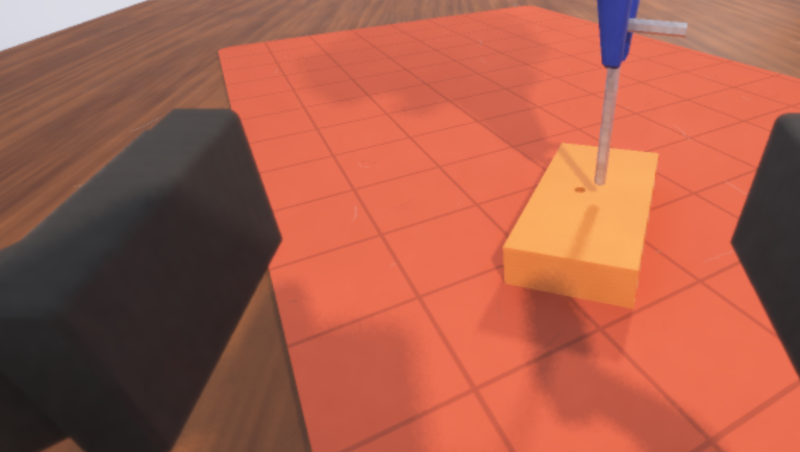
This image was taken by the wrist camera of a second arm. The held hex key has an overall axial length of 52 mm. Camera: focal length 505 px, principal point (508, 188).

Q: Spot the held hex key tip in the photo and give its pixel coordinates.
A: (599, 183)

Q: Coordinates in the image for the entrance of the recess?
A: (580, 189)

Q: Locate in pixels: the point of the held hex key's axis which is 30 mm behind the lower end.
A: (610, 94)

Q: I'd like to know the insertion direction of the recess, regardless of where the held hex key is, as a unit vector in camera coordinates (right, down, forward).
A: [0.03, 0.87, 0.50]

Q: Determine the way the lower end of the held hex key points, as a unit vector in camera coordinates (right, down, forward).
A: [-0.01, 0.86, 0.51]

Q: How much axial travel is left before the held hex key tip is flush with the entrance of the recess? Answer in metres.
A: 0.0048 m

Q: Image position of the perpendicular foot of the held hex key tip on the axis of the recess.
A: (580, 176)

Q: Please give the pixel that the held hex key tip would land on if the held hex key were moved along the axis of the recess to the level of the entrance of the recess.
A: (598, 196)

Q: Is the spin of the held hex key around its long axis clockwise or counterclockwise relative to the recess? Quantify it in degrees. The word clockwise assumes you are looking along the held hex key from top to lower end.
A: Unclear from this view: somewhere between 19 deg clockwise and 37 deg counterclockwise. A closer look or another angle would help.

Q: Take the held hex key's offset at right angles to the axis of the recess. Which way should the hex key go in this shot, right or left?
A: It should go left.

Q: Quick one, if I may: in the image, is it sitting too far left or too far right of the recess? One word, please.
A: right

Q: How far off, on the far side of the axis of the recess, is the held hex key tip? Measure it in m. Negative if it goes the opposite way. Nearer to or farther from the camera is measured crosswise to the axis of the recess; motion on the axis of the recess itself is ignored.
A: -0.0037

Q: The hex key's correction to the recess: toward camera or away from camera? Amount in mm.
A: Away from camera, 3.7 mm.

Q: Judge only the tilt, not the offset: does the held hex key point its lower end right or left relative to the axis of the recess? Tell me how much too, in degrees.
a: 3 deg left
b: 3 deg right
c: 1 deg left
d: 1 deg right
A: a

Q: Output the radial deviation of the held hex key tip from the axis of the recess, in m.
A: 0.0072 m
